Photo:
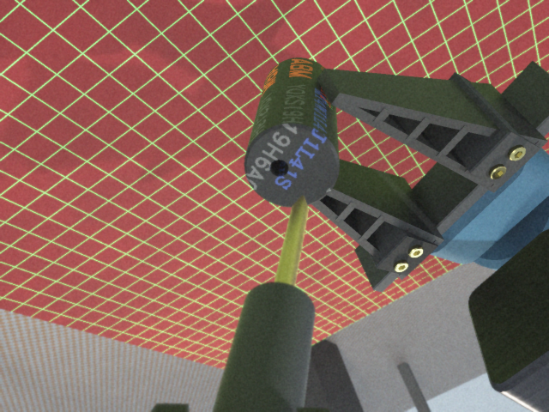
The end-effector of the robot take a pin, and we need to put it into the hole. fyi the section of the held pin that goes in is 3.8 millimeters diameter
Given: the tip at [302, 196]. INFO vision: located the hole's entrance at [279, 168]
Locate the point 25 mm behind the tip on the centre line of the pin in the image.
[288, 264]

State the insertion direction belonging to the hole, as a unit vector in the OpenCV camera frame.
[0.08, -0.54, 0.84]

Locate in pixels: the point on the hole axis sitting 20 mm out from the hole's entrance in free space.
[273, 212]

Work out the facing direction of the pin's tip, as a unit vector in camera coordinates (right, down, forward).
[0.15, -0.53, 0.83]

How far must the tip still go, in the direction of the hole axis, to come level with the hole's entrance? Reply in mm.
13.1 mm

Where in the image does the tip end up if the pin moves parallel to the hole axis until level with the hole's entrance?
[304, 168]

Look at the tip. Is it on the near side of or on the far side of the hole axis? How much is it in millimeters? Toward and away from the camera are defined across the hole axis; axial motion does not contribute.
0.6 mm to the near side

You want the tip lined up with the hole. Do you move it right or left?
Left

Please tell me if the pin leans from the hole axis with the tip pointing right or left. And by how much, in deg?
4° right

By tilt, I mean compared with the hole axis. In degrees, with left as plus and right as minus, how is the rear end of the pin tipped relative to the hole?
+4°

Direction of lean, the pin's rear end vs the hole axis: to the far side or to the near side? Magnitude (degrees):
0°
